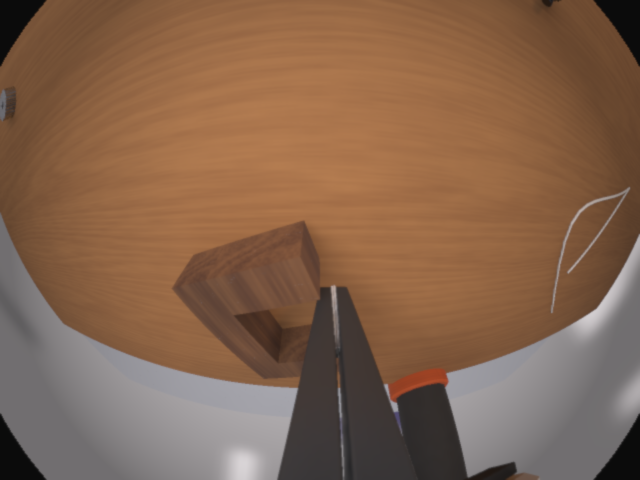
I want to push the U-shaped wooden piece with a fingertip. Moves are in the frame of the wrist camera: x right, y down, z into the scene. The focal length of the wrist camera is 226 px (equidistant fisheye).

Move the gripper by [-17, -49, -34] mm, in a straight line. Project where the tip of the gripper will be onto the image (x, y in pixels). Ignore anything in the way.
[298, 198]

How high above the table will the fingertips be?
19 mm

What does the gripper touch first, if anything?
The U-shaped wooden piece

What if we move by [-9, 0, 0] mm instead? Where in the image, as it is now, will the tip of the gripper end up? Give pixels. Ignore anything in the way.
[317, 291]
